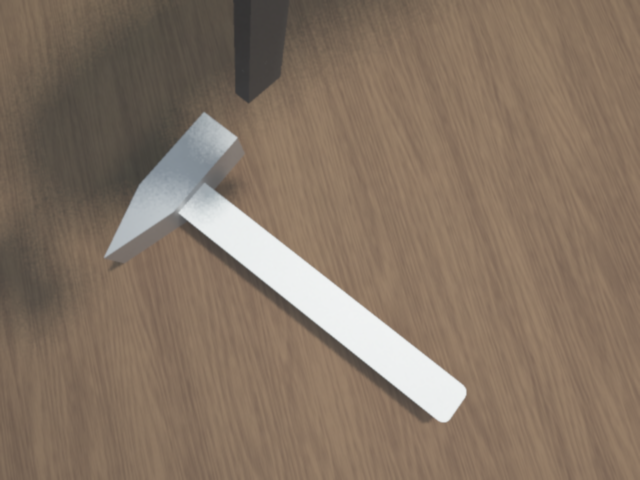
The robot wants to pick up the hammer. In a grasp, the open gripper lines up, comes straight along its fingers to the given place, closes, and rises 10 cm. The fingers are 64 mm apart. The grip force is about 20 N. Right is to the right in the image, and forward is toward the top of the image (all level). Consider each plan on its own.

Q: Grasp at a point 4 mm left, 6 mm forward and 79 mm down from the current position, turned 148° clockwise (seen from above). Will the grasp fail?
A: Yes.

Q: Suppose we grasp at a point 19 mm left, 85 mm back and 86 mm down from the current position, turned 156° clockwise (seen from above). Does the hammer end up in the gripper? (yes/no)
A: no

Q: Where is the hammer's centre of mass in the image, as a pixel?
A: (197, 195)

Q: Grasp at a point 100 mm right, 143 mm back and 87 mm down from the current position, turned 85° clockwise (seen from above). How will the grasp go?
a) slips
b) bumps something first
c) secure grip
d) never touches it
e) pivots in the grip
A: e

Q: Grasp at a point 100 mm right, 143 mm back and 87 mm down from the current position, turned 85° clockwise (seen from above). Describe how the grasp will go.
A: It swings in the fingers, since they grip too far from its center of mass.

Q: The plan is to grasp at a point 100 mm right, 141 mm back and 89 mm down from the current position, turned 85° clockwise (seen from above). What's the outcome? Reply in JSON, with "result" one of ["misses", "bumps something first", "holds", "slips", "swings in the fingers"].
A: {"result": "swings in the fingers"}
